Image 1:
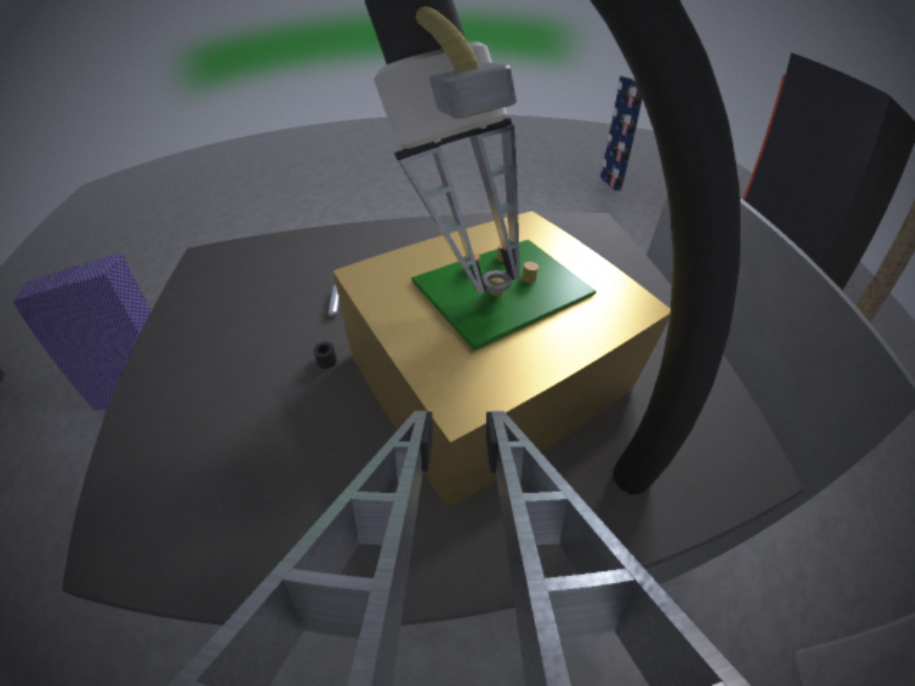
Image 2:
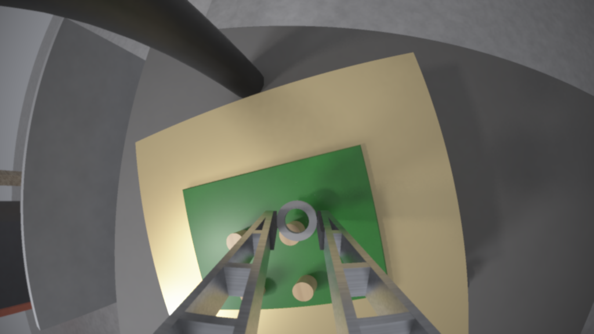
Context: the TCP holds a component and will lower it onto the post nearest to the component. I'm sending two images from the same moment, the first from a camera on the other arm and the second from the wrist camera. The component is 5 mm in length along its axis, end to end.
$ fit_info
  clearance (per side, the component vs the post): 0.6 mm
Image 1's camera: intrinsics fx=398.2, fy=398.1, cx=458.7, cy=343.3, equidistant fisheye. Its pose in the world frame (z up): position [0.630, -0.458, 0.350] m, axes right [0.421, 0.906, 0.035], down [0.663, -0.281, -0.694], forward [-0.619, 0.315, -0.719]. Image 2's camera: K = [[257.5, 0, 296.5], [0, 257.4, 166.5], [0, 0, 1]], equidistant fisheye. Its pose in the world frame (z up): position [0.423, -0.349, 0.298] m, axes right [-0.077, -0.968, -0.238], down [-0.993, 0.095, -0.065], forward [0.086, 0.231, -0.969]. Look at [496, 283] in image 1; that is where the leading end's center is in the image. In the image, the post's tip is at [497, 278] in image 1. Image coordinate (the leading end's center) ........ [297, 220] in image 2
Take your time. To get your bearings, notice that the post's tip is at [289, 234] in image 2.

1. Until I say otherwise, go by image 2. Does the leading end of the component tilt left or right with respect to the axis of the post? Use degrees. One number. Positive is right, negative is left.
-5

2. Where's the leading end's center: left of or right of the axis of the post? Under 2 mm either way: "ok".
right

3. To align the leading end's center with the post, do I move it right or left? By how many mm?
left, 6 mm

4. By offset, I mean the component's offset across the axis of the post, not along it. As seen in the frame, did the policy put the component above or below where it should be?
Above

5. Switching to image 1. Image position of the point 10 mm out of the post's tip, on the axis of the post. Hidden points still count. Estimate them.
[498, 268]

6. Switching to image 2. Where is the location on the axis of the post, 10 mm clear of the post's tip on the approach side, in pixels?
[285, 238]

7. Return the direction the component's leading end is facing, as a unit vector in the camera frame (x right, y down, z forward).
[0.14, 0.07, 0.99]

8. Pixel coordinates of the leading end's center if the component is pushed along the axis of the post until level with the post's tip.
[298, 219]

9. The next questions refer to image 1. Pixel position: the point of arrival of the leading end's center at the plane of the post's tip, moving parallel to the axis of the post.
[496, 285]

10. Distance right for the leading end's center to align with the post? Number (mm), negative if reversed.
0

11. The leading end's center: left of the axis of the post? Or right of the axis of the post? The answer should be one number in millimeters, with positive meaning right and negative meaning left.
0
